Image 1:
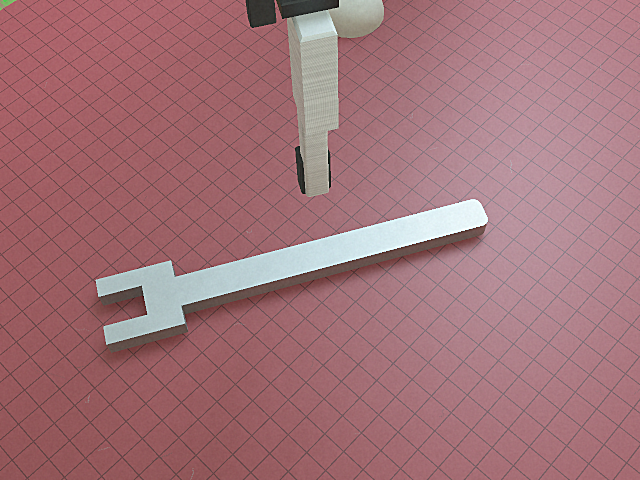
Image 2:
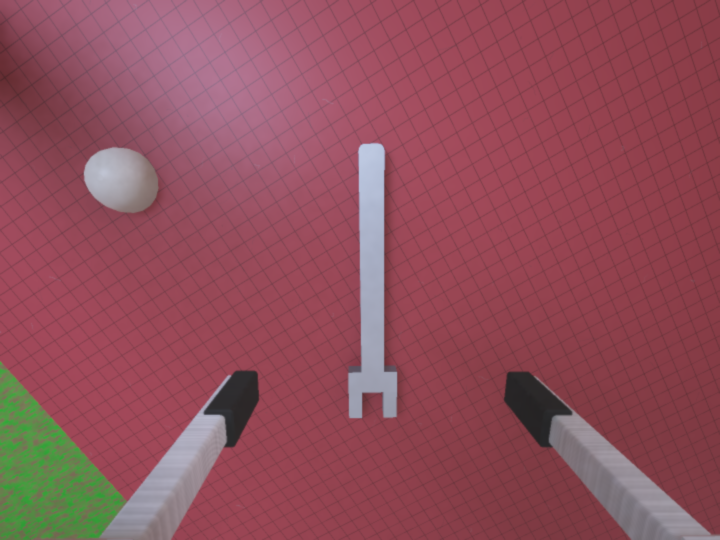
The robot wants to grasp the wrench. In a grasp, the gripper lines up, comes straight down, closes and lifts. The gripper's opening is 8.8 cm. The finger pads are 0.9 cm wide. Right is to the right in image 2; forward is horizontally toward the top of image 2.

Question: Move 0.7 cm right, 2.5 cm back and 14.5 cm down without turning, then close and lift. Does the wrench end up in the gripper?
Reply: Yes

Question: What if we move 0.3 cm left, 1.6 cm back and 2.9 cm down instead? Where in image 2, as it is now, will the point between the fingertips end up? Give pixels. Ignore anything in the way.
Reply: [370, 381]

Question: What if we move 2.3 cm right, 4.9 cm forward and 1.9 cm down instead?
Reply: [438, 243]

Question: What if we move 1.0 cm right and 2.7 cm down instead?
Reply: [398, 350]

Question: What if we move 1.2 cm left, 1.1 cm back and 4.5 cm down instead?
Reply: [351, 356]
